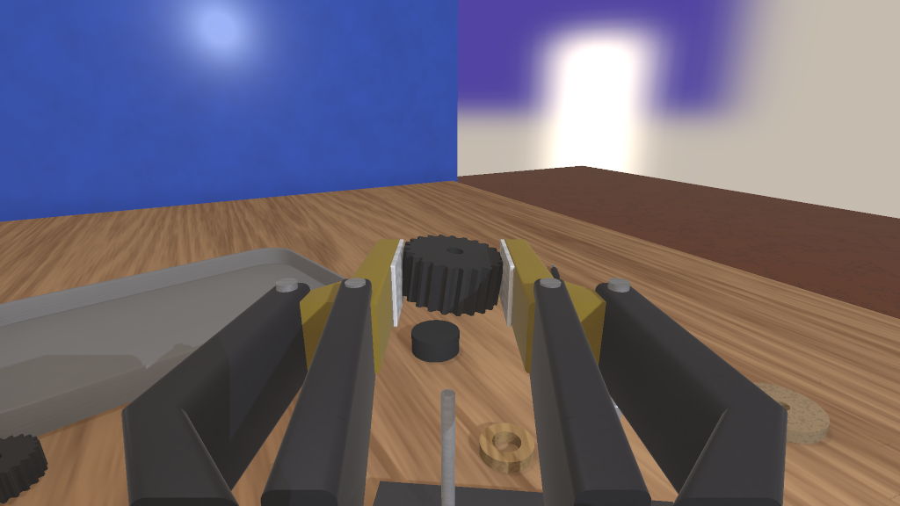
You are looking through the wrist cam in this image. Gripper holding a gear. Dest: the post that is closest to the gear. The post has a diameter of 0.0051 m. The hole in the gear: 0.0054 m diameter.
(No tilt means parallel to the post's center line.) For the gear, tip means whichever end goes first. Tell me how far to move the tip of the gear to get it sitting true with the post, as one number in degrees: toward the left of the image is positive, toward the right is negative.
-8°

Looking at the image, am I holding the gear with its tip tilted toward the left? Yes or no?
Yes
